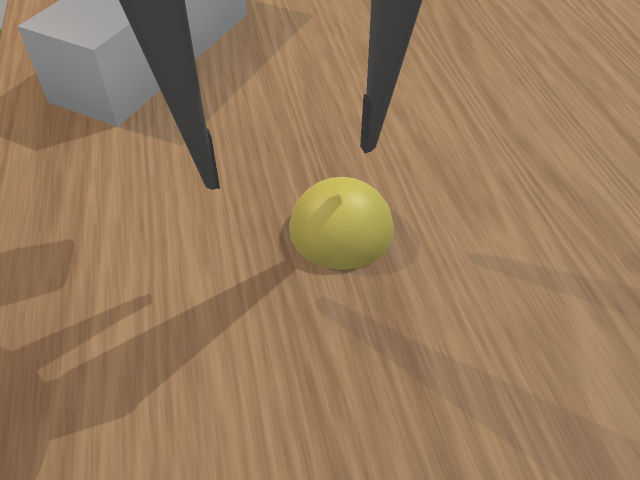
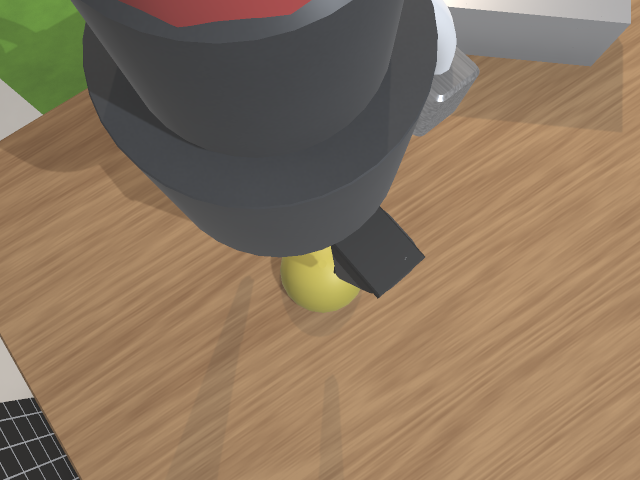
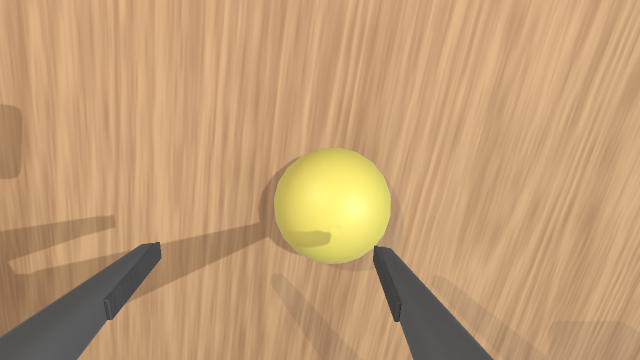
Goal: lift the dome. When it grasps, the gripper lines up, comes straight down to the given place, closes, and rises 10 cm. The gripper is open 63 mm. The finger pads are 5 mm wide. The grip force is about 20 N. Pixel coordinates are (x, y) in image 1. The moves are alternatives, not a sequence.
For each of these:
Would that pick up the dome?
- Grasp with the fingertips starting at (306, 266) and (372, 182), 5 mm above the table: Yes.
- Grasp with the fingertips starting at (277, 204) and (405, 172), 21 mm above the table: No.
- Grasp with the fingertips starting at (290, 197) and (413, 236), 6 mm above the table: Yes.
